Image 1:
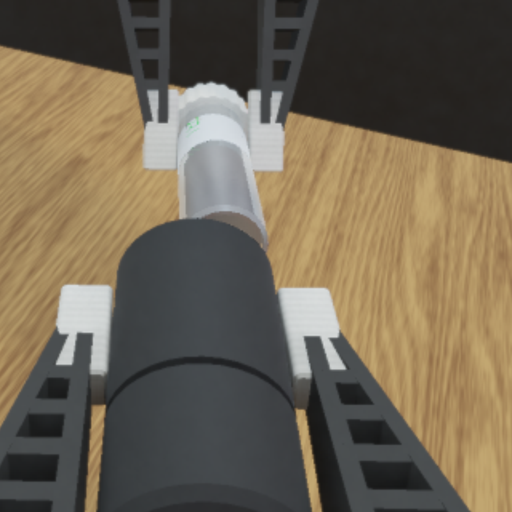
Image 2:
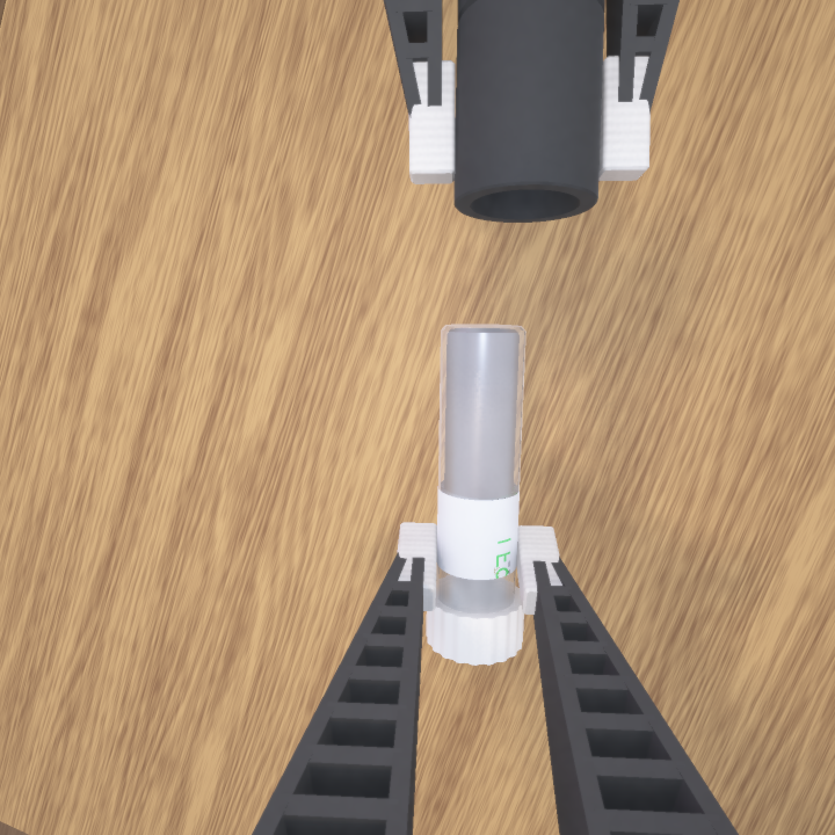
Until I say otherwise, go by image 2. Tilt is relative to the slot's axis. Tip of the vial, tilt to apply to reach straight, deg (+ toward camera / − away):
-7°
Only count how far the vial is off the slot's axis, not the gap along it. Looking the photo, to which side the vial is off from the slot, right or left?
Left
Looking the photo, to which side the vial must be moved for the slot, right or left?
Right
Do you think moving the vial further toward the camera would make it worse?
No
